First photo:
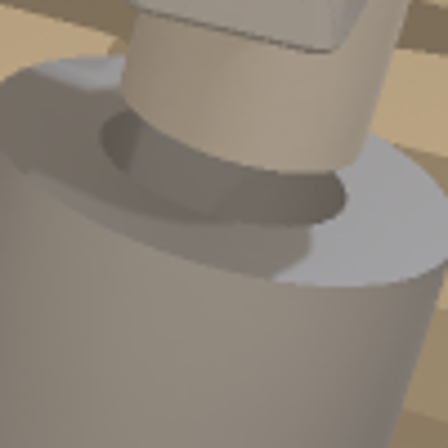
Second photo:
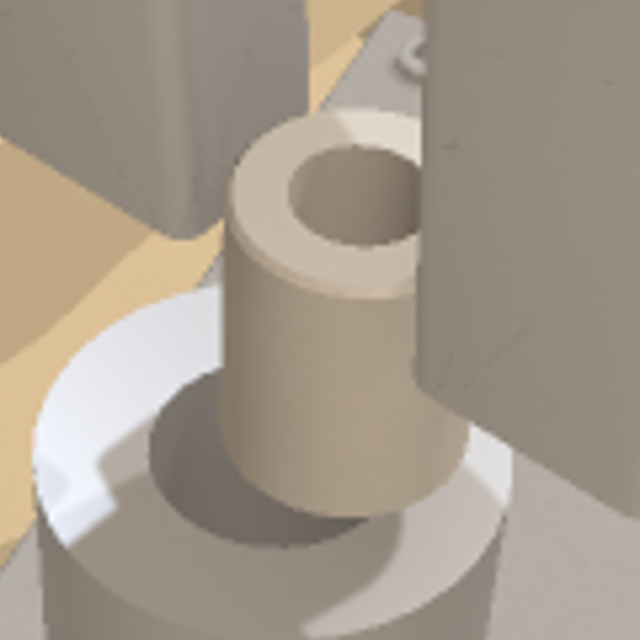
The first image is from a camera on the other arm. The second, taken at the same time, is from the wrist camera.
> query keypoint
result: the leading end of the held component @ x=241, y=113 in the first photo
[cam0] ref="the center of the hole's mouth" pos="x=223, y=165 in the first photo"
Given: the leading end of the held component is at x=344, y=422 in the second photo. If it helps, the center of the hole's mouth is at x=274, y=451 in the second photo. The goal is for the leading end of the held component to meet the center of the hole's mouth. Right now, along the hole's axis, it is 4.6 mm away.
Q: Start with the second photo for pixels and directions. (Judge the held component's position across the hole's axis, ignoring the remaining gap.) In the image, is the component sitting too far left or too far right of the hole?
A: Right
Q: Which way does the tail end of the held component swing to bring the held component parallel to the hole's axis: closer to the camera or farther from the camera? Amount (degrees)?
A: Closer, 0.1°
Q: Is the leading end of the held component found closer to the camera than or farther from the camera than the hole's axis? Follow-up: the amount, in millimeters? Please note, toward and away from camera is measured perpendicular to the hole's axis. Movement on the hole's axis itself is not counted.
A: Closer, 2 mm
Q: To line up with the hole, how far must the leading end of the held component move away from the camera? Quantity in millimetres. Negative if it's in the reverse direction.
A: 2
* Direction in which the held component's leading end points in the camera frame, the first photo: [-0.25, 0.90, 0.37]
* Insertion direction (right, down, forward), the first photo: [-0.25, 0.89, 0.37]
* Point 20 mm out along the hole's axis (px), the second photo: x=287, y=155
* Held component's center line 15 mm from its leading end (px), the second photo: x=361, y=195
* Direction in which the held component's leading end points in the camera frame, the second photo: [-0.06, 0.61, 0.79]
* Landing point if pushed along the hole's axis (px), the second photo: x=339, y=483
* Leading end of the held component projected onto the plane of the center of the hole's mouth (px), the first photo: x=217, y=195
